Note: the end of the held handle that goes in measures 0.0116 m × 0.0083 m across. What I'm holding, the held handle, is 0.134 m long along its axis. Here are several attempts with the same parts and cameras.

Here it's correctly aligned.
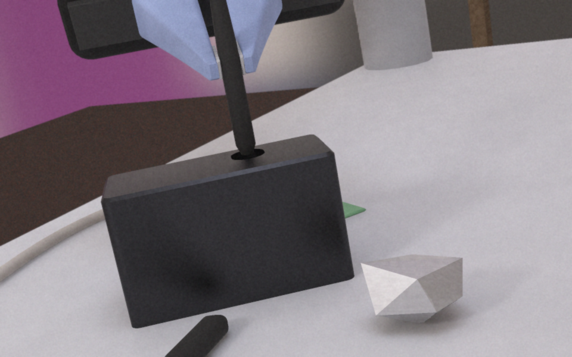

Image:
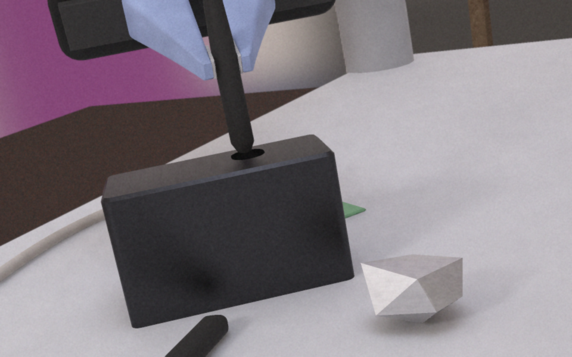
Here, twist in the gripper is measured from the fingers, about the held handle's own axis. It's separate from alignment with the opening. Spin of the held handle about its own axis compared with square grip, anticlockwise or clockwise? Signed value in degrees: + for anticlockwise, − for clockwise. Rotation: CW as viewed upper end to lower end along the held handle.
26
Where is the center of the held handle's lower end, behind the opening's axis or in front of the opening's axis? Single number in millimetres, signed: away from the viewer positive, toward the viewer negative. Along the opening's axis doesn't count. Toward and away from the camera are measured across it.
1.4
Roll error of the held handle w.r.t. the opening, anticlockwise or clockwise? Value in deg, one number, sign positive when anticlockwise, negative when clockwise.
28
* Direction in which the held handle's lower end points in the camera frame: [0.18, 0.93, 0.33]

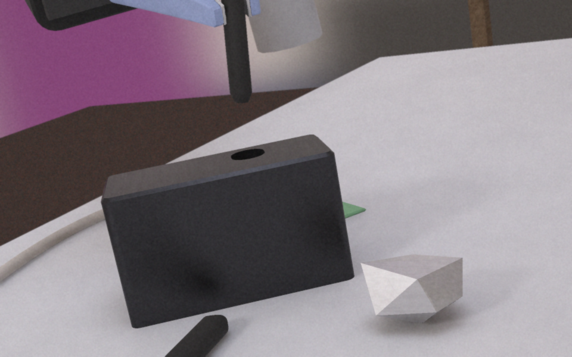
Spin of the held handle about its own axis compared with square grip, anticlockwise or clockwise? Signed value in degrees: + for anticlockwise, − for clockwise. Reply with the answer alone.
0
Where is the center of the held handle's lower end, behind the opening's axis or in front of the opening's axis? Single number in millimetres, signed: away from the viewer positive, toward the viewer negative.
0.1
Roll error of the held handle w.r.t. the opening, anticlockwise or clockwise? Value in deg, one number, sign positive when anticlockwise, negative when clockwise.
13
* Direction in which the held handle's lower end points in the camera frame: [0.08, 0.97, 0.22]

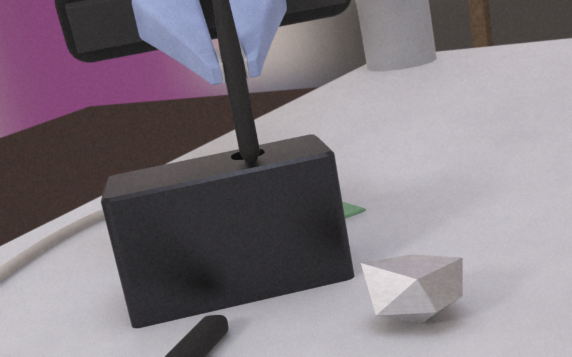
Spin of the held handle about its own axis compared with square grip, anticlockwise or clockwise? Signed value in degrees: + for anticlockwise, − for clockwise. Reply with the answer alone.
-3
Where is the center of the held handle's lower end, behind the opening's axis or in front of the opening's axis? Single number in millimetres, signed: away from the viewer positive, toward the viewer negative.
-12.0
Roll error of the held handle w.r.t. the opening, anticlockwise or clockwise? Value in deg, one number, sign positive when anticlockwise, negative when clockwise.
-3
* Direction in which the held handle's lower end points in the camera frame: [0.17, 0.95, 0.26]

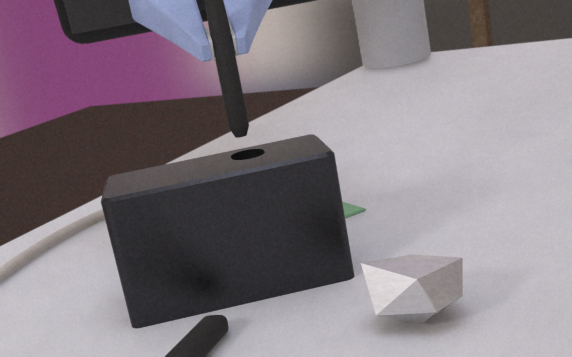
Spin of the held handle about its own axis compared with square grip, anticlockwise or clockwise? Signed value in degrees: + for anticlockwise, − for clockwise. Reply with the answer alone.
0
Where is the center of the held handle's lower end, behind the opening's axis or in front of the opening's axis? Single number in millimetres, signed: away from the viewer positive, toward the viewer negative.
-0.2
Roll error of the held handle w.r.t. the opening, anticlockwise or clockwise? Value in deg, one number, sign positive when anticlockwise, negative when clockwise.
0
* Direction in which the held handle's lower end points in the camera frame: [0.18, 0.95, 0.26]

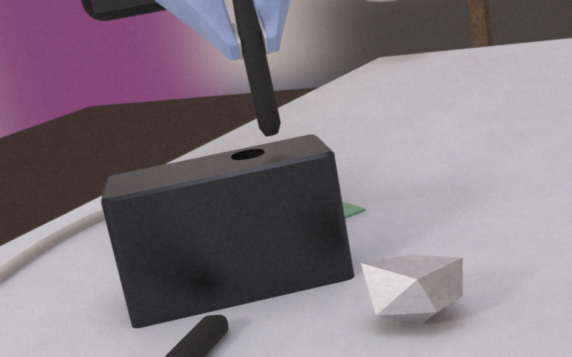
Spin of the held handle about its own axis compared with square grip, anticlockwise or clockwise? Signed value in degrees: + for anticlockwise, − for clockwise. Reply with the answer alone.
-29
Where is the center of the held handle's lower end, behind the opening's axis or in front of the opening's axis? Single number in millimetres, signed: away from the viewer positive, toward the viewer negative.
1.9
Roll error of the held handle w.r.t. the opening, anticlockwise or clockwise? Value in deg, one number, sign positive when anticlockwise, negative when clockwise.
-29
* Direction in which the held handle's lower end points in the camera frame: [0.21, 0.95, 0.22]

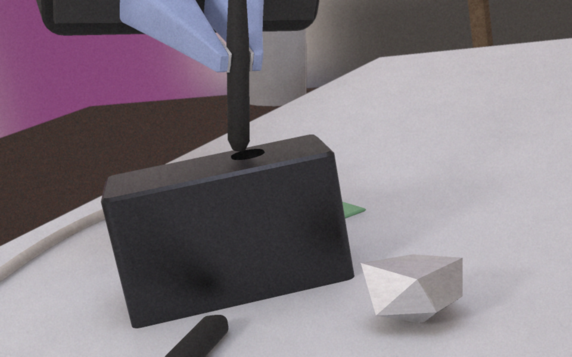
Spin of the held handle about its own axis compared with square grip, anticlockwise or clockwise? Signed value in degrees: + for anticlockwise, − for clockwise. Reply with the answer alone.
0
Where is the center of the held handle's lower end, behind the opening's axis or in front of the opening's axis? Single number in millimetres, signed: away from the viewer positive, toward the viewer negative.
2.1
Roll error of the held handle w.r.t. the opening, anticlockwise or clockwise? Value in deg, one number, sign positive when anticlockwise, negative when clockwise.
13
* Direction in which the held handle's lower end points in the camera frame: [0.00, 0.97, 0.24]

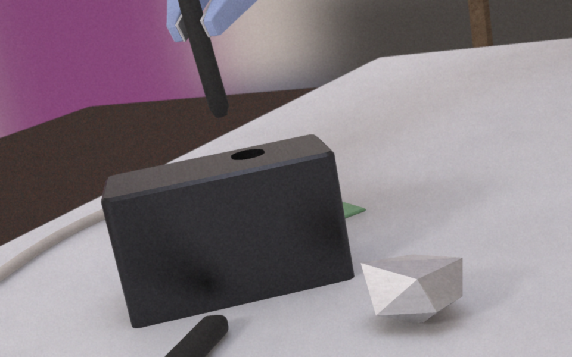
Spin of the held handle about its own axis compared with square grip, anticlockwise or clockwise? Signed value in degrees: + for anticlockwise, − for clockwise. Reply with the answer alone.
30
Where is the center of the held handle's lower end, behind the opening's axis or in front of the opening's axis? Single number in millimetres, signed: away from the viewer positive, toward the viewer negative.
-0.9
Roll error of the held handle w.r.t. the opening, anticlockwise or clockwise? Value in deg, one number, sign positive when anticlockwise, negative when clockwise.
0
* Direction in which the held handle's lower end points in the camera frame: [0.23, 0.90, 0.38]
